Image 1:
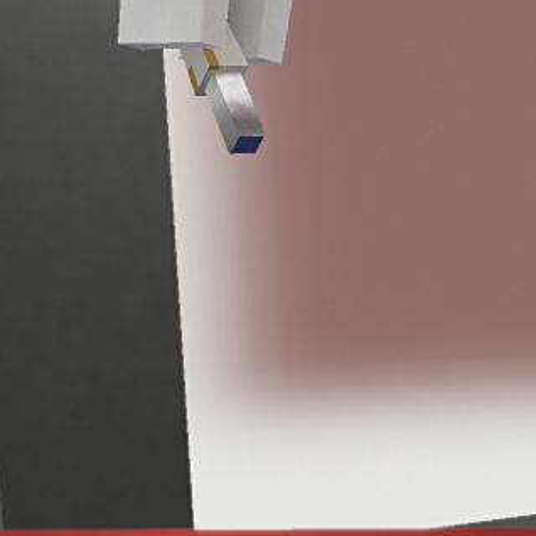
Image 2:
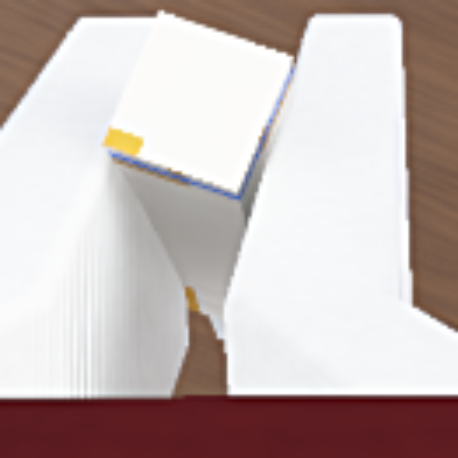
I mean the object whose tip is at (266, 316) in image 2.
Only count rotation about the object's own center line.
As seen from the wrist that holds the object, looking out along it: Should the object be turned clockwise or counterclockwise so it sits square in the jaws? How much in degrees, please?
19 degrees counterclockwise

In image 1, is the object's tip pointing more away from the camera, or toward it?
toward
